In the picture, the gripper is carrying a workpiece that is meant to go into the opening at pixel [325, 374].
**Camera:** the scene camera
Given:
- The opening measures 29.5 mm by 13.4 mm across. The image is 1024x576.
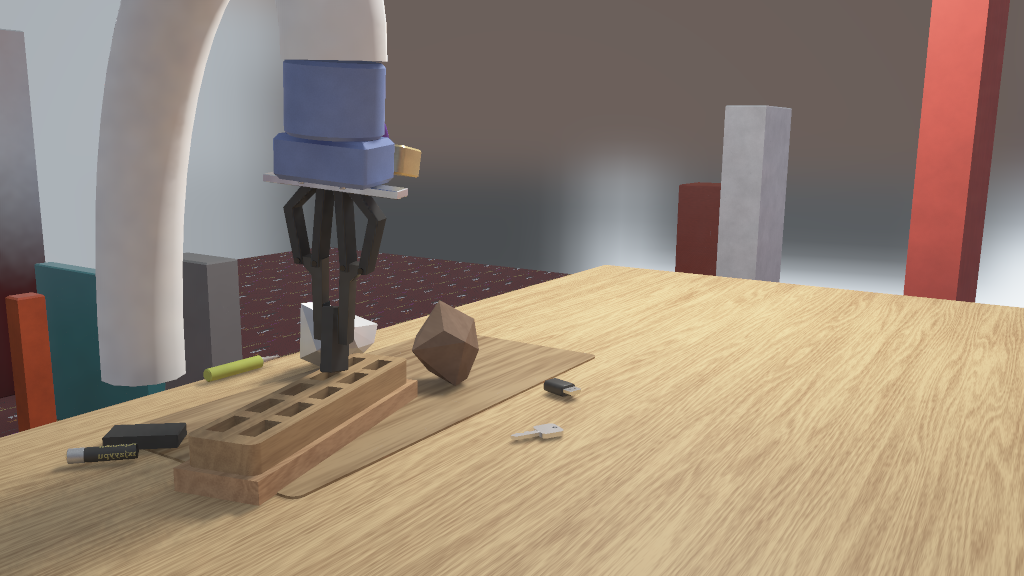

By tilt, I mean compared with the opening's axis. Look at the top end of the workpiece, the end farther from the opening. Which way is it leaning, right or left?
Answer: Right
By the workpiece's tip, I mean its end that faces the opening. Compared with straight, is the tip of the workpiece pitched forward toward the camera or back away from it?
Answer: The tip is pitched forward toward the camera.
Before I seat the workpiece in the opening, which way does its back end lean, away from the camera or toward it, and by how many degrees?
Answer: Away from the camera, by 11 degrees.
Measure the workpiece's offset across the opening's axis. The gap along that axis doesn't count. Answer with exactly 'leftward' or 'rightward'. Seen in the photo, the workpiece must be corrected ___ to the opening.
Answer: leftward
